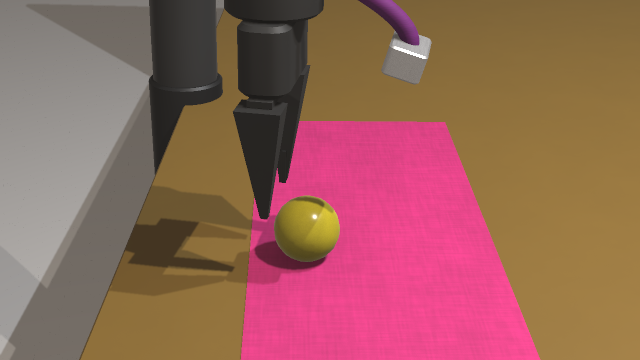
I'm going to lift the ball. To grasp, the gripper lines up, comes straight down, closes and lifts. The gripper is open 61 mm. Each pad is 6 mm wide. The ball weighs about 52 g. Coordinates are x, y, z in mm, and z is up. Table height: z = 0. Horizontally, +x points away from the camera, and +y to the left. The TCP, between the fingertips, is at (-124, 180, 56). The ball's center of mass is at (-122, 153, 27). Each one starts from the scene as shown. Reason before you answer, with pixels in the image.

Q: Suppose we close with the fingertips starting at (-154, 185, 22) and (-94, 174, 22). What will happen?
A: Open fingertips: (266, 253) and (282, 218)
Their height above the table: 22 mm
Way in: clear.
The fingers overlap it by 20 mm from their tips.
They only catch its edge, so the first finger pushes it aside.
Answer: A finger catches its edge, and pushes it aside.

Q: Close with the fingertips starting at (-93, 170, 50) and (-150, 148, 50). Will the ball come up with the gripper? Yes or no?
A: Open fingertips: (287, 189) and (313, 221)
Their height above the table: 50 mm
Way in: clear.
The fingers overlap it by 5 mm from their tips.
They meet a corner or a slope.
That's too steep for friction to hold.
Answer: No
